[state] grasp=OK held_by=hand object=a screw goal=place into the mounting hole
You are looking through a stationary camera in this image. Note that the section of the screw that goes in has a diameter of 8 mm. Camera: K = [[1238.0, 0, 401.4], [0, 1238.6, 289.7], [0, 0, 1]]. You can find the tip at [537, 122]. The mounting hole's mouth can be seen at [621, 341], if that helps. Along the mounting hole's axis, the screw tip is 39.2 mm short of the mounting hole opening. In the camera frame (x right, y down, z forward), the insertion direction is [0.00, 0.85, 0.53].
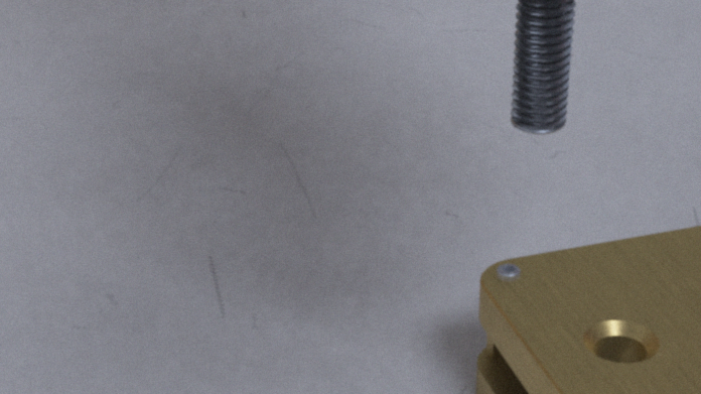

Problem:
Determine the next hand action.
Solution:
Move the screw 15.1 mm right and 5.5 mm farther from the camera. Then push it straight in.
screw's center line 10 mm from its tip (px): [542, 56]
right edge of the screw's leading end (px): [565, 124]
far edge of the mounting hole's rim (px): [621, 326]
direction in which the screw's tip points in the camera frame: [0.00, 0.83, 0.56]
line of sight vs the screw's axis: 64 degrees
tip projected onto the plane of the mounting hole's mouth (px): [523, 351]
